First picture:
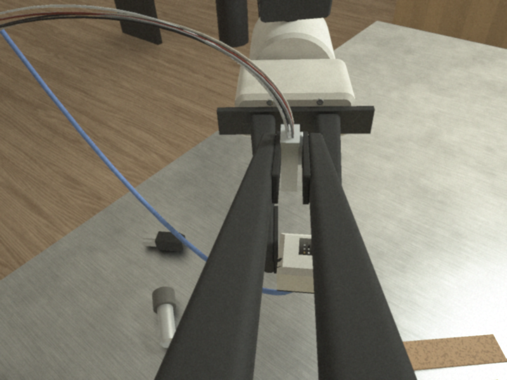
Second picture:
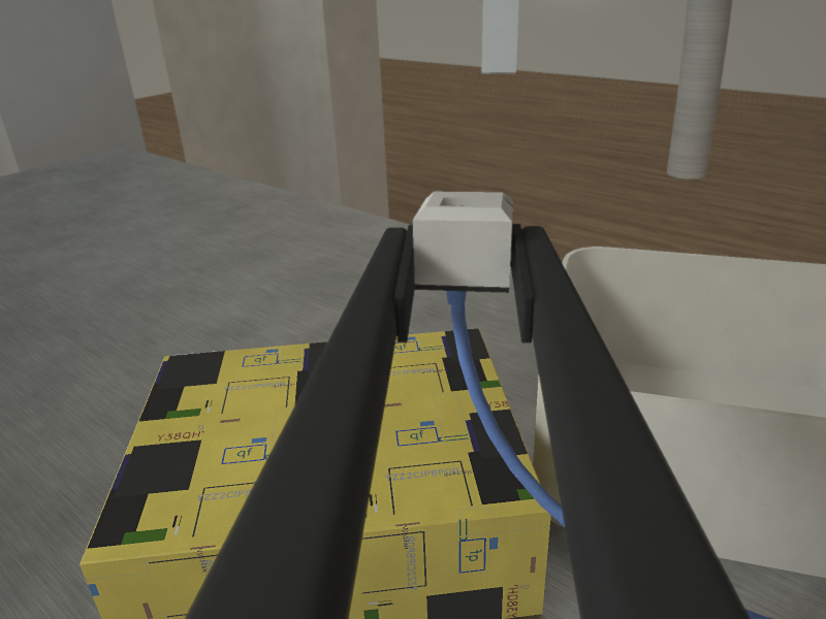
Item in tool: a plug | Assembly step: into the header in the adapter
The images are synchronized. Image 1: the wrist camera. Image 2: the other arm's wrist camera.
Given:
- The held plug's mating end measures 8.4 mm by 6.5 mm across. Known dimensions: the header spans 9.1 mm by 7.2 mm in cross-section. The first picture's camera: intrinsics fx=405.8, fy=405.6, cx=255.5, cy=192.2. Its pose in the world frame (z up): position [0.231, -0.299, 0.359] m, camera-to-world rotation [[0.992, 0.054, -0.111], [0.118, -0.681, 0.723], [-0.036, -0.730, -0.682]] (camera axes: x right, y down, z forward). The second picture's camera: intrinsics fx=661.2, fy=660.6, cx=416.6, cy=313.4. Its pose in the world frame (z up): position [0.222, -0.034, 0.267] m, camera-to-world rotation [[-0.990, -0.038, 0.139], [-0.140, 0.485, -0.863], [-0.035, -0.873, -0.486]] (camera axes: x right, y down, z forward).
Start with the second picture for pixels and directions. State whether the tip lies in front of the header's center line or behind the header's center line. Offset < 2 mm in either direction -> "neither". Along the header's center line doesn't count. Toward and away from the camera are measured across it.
In front
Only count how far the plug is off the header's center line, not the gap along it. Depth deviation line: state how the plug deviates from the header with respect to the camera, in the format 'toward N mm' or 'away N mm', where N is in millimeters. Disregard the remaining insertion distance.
toward 12.9 mm
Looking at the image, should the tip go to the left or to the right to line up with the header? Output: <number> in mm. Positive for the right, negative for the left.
-8.4
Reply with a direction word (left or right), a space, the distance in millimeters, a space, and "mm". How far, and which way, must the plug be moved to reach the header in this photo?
left 8.4 mm
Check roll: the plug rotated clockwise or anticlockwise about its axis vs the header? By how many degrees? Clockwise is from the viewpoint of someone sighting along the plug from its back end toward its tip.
Anticlockwise, 2°
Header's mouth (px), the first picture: (306, 246)
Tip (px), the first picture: (289, 184)
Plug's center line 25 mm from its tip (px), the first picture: (289, 140)
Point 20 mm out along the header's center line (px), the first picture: (309, 220)
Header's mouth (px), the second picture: (456, 201)
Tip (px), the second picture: (498, 73)
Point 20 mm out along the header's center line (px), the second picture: (457, 111)
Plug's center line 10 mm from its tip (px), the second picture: (500, 17)
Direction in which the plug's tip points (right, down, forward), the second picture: [0.02, 0.93, 0.37]
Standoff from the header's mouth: 28.3 mm
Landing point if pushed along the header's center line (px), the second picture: (494, 215)
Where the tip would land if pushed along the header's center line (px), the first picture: (288, 223)
